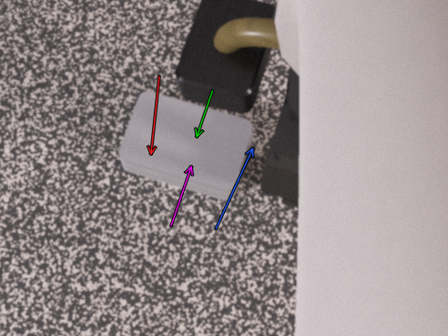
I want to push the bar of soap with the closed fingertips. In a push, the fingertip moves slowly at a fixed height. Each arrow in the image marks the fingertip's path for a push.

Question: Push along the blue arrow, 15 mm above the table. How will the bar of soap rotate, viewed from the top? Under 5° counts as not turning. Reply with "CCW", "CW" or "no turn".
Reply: CCW
